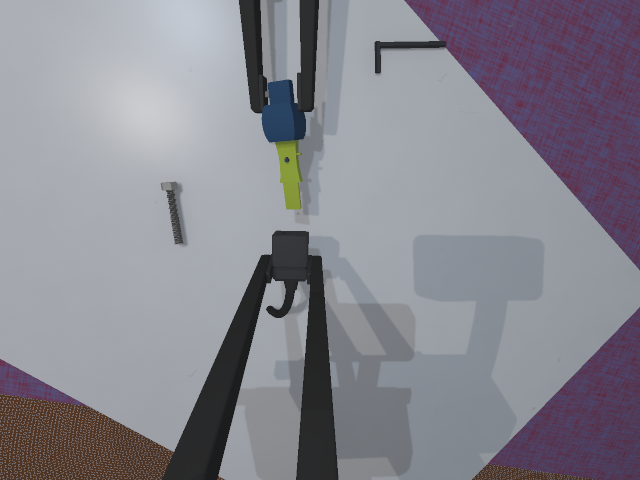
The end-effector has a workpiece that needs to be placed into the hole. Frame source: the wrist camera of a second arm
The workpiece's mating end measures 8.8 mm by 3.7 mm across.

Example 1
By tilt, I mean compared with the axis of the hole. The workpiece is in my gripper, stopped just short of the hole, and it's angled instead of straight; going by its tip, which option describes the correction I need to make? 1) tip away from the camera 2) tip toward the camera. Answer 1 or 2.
2
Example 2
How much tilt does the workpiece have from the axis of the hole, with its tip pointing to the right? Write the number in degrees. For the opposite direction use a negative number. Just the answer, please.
6
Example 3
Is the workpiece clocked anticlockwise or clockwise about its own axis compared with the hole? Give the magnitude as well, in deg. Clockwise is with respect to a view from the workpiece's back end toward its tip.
Can't tell exactly from this view: somewhere between 27 degrees clockwise and 3 degrees anticlockwise. I'd look again from closer, or from another side.
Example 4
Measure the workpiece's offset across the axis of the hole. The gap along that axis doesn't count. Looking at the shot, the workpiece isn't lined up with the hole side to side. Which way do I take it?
Left
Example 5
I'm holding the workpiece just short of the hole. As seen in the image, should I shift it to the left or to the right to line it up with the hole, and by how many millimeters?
To the left, 2.0 mm
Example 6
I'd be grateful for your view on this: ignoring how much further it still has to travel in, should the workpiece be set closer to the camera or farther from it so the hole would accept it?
closer
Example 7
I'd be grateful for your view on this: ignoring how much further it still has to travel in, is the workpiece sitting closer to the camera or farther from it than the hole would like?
farther
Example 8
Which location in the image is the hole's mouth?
(290, 233)
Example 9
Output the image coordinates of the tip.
(294, 208)
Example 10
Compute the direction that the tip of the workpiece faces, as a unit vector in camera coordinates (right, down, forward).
[0.09, 0.94, 0.33]
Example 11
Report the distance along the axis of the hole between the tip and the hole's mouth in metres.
0.0103 m
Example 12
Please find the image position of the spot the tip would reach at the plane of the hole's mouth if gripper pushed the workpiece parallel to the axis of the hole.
(294, 226)
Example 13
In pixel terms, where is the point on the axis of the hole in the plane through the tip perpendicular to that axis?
(290, 212)
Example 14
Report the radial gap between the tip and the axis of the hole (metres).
0.0177 m
